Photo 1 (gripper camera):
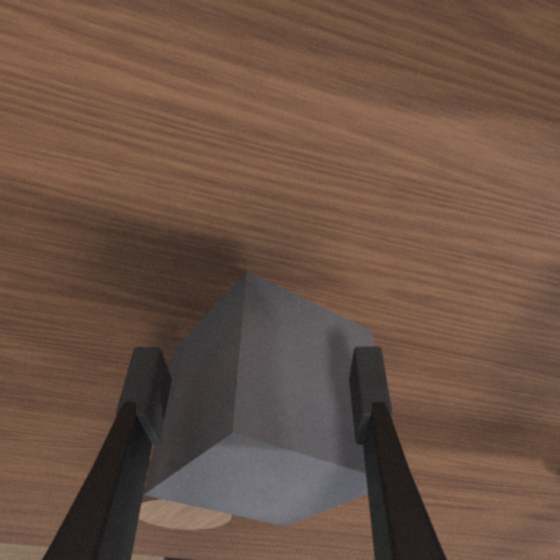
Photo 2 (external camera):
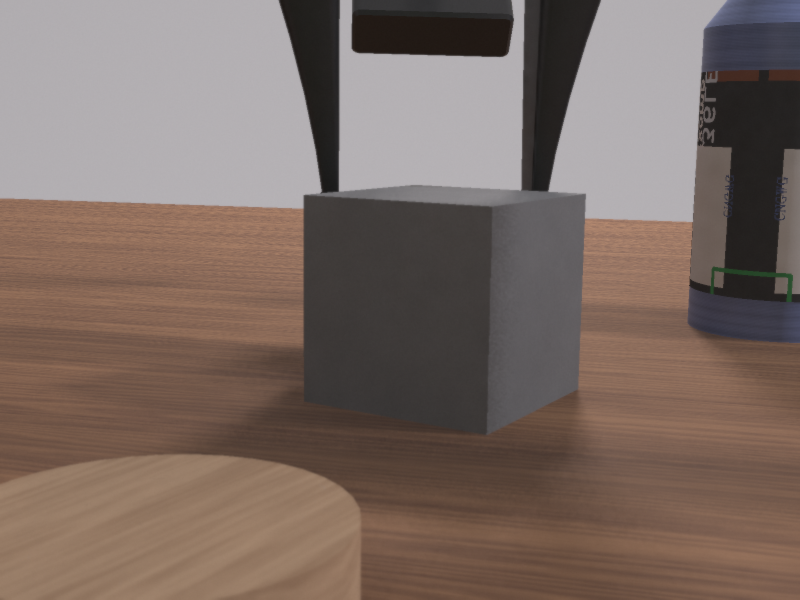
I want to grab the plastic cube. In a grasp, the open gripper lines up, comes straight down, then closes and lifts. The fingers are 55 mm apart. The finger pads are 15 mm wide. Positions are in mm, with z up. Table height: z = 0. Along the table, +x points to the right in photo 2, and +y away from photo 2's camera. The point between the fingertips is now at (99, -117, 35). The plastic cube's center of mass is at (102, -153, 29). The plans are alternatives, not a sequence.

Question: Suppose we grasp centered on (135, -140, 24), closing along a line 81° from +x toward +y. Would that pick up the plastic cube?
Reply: No

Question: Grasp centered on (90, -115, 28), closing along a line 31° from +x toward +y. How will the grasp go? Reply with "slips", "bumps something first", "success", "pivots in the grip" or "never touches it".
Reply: slips
